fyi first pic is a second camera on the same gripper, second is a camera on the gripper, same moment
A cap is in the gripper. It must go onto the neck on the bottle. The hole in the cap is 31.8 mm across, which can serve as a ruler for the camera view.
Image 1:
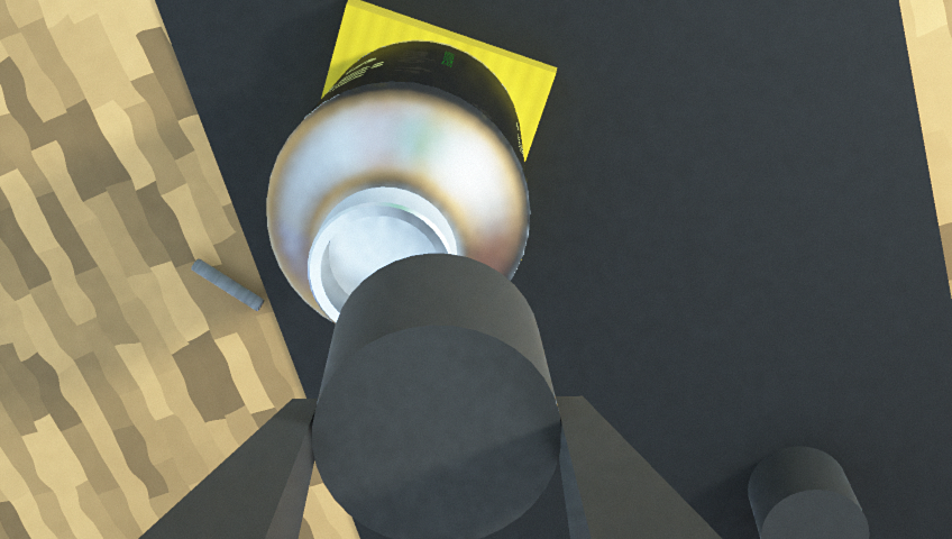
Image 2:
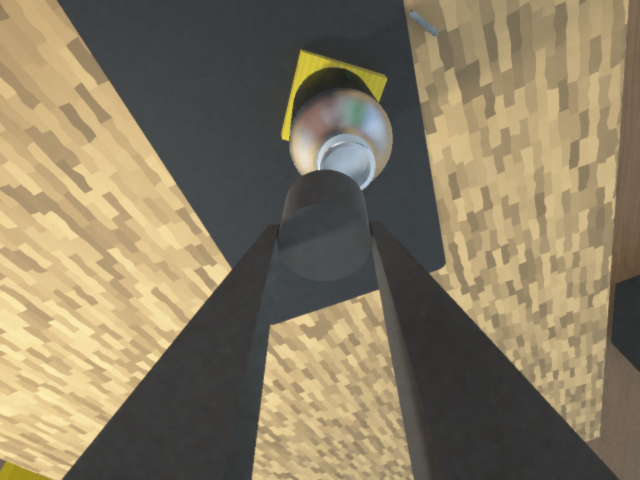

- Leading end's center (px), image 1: [436, 350]
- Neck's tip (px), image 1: [381, 274]
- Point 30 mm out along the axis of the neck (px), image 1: [363, 331]
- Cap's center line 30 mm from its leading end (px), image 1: [437, 437]
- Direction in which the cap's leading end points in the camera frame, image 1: [-0.04, -0.34, 0.94]
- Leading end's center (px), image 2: [325, 206]
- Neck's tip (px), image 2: [347, 169]
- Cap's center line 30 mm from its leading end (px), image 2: [324, 244]
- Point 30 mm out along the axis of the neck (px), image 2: [353, 194]
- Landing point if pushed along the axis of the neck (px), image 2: [321, 171]
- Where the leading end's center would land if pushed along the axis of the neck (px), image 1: [446, 271]
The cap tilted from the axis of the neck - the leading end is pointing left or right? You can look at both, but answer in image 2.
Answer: Right
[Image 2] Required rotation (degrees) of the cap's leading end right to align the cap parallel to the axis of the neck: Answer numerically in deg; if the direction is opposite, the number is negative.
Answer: -3.2
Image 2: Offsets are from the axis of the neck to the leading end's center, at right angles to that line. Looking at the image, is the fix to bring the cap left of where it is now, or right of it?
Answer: The fix is to bring it right.
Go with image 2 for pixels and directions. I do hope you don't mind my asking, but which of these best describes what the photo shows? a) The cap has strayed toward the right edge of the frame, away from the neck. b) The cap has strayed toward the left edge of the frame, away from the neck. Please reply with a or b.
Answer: b
